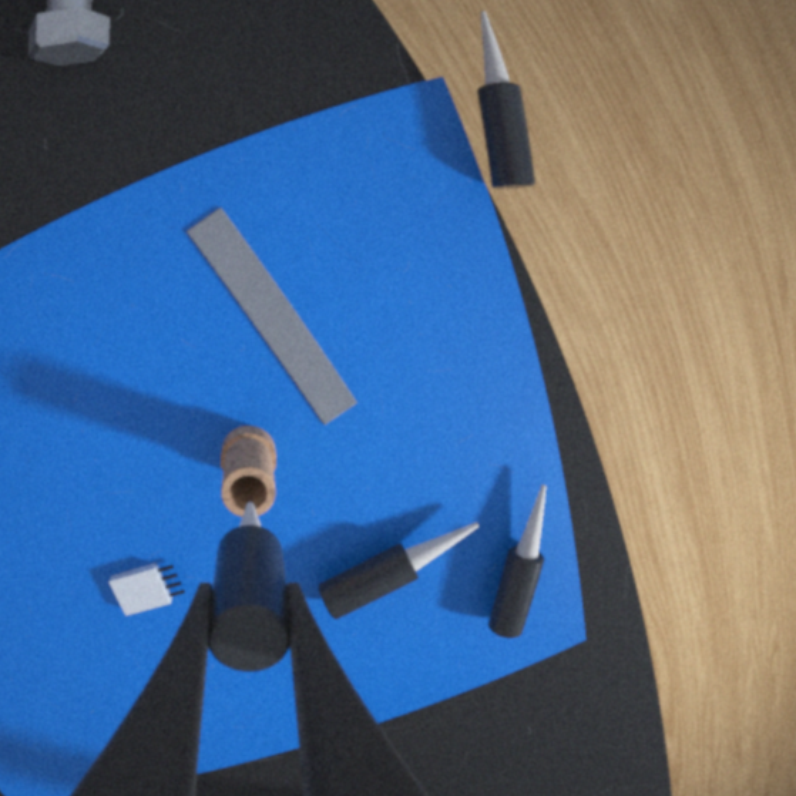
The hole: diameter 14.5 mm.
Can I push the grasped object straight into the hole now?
Yes. It's lined up and straight, so slide it straight in.
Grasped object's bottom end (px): [250, 505]
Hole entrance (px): [248, 493]
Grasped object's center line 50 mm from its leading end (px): [249, 572]
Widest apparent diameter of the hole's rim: 38 px
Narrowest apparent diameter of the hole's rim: 35 px
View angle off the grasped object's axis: 23.1°
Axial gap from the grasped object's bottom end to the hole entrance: 10.0 mm
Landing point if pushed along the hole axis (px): [250, 495]
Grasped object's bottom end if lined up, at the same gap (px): [248, 503]
